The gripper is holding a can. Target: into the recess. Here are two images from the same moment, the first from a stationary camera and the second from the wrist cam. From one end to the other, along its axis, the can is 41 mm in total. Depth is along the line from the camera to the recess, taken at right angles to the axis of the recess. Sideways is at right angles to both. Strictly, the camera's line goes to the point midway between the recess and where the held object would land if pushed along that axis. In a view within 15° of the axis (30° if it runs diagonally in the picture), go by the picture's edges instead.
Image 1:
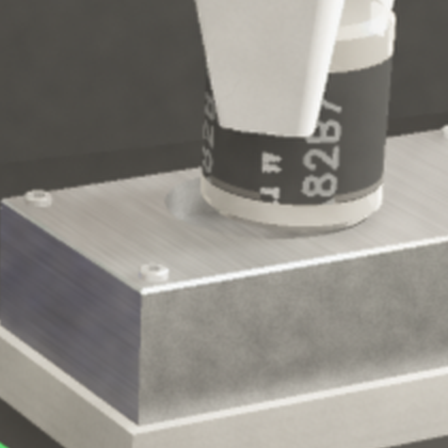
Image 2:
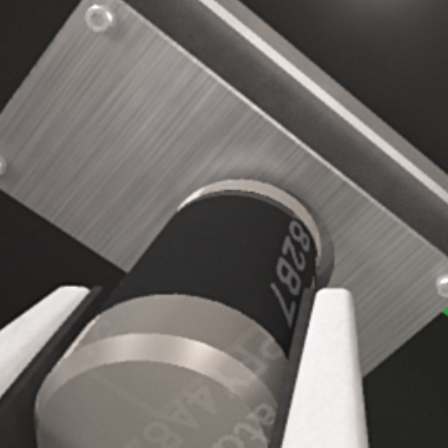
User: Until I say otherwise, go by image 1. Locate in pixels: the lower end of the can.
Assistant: (289, 203)
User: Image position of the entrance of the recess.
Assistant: (267, 203)
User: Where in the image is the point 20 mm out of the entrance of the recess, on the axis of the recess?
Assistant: (271, 107)
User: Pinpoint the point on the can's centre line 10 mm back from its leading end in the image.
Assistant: (292, 155)
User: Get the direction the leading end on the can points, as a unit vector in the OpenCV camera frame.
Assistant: [-0.01, 0.95, 0.33]
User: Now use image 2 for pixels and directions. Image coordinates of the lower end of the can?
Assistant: (247, 241)
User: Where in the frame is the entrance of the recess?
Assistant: (251, 255)
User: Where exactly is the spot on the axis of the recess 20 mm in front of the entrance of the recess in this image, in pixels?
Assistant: (218, 332)
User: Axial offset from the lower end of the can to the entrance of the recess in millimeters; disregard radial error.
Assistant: 1 mm
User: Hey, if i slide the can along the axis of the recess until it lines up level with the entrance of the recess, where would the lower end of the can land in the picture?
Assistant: (248, 239)
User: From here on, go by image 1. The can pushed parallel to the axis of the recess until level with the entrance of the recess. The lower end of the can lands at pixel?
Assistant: (289, 206)
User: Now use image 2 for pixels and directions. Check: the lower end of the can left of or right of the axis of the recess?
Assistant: left
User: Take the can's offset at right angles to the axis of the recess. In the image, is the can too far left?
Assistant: Yes
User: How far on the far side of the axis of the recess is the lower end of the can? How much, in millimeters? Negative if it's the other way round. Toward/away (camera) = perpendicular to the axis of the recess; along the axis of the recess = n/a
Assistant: -4
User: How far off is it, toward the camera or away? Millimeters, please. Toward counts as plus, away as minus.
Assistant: +4 mm
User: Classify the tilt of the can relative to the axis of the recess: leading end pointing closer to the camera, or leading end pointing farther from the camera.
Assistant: farther
